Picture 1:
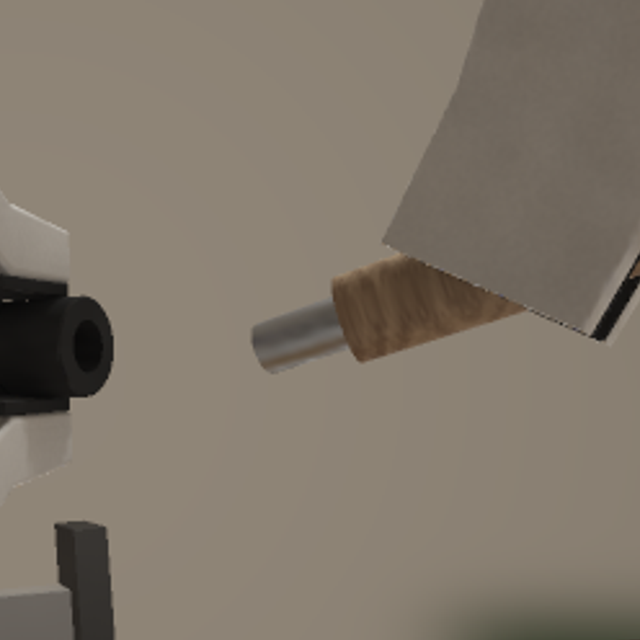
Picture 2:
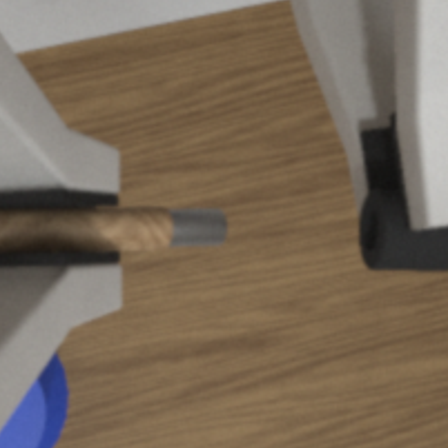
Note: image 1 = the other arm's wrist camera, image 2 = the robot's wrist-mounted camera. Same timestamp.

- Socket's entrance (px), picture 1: [88, 346]
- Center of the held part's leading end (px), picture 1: [262, 349]
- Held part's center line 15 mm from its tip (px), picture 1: [366, 314]
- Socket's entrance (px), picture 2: [370, 229]
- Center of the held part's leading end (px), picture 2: [219, 227]
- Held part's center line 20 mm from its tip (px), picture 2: [124, 228]
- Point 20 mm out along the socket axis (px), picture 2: [268, 227]
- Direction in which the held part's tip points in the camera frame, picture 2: [0.96, -0.02, 0.26]
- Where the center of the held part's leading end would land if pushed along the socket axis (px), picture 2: [368, 229]
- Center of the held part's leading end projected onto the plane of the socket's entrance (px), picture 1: [88, 355]
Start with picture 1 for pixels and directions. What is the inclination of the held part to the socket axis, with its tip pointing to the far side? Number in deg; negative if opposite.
-4
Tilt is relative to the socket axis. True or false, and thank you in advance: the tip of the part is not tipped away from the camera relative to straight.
True
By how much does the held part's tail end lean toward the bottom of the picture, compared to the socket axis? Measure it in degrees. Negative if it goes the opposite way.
-17
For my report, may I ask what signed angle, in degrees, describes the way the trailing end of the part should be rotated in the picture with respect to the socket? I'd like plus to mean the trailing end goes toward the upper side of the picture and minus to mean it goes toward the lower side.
-17°
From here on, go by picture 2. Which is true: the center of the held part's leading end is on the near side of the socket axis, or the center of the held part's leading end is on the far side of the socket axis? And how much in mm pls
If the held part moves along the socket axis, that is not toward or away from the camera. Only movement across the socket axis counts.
1 mm to the far side
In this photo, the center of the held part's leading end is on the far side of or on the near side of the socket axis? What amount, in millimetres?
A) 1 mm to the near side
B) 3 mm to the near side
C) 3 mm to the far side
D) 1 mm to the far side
D
